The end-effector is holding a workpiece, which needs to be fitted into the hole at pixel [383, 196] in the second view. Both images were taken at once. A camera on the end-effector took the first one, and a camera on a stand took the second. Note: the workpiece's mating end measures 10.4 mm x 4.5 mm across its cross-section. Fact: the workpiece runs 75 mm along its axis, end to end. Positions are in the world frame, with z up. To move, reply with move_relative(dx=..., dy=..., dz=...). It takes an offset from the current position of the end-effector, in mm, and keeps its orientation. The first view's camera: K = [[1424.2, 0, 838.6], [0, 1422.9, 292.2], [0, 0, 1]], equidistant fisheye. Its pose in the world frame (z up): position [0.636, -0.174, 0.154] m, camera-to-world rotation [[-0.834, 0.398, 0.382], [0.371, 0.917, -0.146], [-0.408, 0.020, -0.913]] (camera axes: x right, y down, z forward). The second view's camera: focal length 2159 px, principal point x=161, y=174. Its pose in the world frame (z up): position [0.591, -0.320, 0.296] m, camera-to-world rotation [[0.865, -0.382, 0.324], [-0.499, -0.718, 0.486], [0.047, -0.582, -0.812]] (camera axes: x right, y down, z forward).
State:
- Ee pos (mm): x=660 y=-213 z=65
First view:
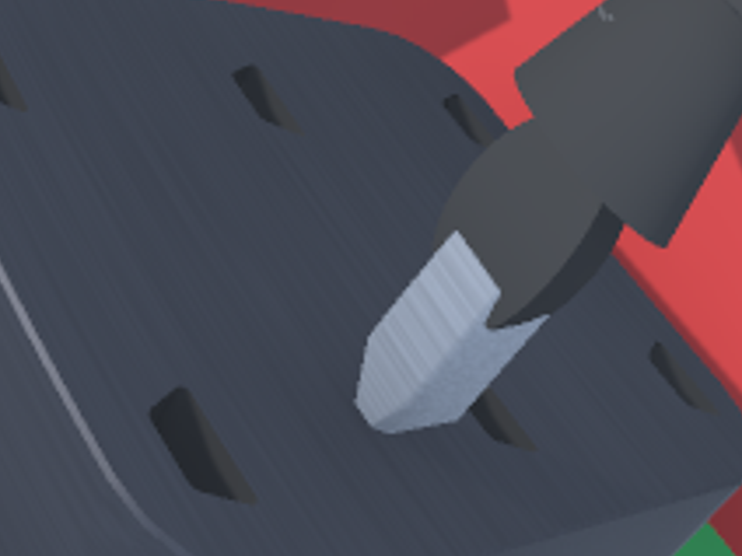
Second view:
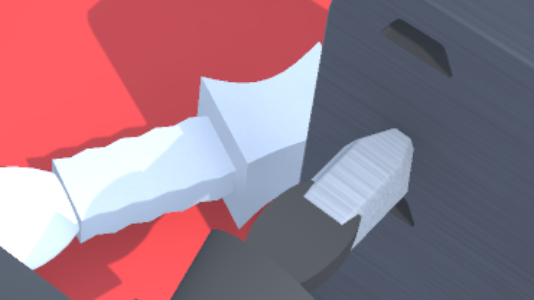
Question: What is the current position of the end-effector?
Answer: x=660 y=-213 z=65
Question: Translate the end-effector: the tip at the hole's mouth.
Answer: move_relative(dx=0, dy=1, dz=-14)
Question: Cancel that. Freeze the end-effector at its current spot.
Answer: move_relative(dx=0, dy=0, dz=0)
